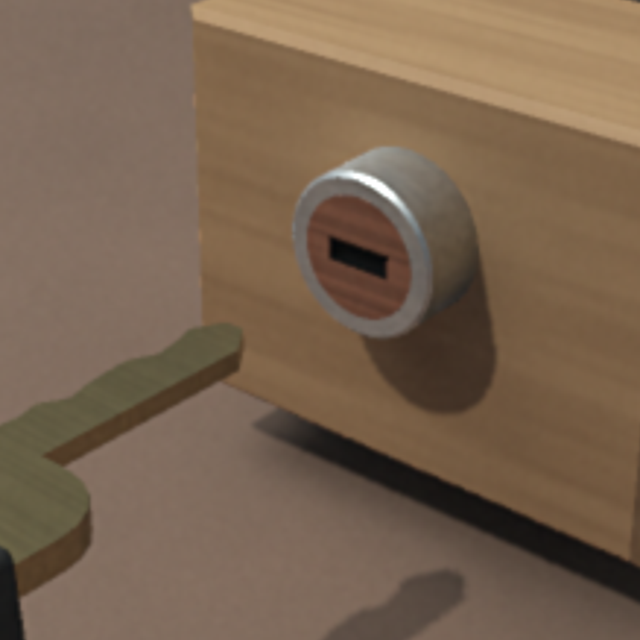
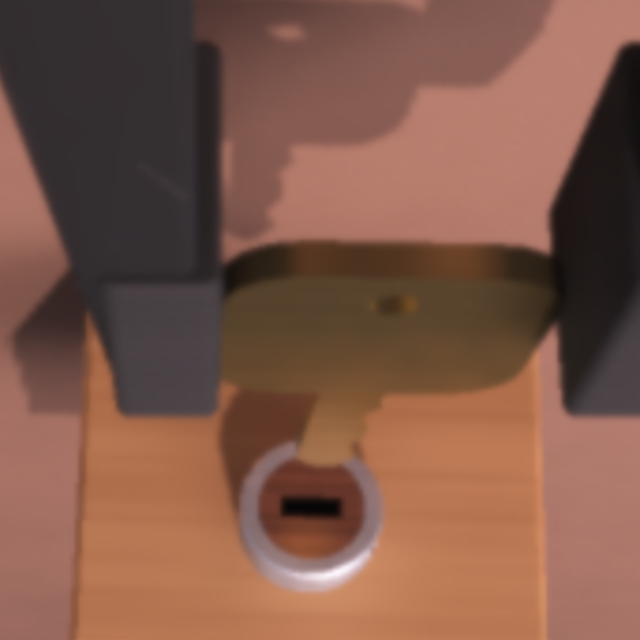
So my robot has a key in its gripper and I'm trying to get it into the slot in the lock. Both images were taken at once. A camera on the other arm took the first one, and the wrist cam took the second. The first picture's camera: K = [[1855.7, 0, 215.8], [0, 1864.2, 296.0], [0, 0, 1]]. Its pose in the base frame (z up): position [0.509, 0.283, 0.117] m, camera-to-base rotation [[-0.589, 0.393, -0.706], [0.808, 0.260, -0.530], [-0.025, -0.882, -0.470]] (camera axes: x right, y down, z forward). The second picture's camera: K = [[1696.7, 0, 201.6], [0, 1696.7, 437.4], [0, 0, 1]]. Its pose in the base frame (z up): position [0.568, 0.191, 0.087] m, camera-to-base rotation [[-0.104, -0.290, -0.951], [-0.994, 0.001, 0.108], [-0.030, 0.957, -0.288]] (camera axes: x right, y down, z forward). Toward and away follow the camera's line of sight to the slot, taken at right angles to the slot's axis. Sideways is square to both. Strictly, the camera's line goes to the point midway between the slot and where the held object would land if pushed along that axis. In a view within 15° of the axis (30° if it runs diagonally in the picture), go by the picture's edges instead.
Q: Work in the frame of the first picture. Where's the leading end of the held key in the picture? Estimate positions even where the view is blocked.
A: (235, 335)

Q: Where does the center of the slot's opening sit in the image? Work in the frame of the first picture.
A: (358, 257)

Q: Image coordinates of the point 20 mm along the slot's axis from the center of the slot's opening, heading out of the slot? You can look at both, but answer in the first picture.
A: (217, 337)

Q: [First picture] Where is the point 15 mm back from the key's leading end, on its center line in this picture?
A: (111, 401)

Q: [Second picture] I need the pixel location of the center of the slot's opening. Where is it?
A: (311, 507)

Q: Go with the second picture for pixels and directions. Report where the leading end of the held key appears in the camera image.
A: (324, 457)

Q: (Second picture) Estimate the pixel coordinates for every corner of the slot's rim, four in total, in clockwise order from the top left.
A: (281, 495), (342, 497), (342, 518), (280, 516)

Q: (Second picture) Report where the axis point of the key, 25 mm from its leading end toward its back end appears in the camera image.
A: (355, 381)

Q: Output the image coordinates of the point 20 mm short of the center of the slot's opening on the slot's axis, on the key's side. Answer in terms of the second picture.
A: (323, 460)

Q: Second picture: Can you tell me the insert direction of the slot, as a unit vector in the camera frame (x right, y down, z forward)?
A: [0.00, 0.29, 0.96]

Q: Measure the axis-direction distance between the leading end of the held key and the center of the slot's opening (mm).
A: 17

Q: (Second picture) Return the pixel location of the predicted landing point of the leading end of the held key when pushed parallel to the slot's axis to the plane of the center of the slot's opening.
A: (314, 498)

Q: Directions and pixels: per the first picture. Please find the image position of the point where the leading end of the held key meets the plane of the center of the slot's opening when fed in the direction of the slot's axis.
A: (355, 266)

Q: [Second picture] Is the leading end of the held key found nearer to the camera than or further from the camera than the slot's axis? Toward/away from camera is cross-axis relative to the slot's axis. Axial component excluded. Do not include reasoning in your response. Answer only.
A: Further

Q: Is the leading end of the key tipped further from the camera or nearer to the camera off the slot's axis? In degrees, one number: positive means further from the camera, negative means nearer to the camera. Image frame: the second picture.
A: -1

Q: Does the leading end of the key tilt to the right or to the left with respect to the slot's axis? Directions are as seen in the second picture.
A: Left

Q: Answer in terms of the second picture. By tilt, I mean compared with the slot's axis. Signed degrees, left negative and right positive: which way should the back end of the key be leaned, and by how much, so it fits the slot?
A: -3°

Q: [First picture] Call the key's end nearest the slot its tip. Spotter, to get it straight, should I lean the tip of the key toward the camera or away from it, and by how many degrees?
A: Away from the camera, 3°

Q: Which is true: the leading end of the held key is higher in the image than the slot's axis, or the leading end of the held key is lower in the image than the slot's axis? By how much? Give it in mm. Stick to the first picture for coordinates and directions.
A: 1 mm lower

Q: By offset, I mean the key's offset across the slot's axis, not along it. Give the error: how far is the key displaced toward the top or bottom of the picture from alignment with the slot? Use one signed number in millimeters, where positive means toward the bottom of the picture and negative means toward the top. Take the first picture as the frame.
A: +1 mm
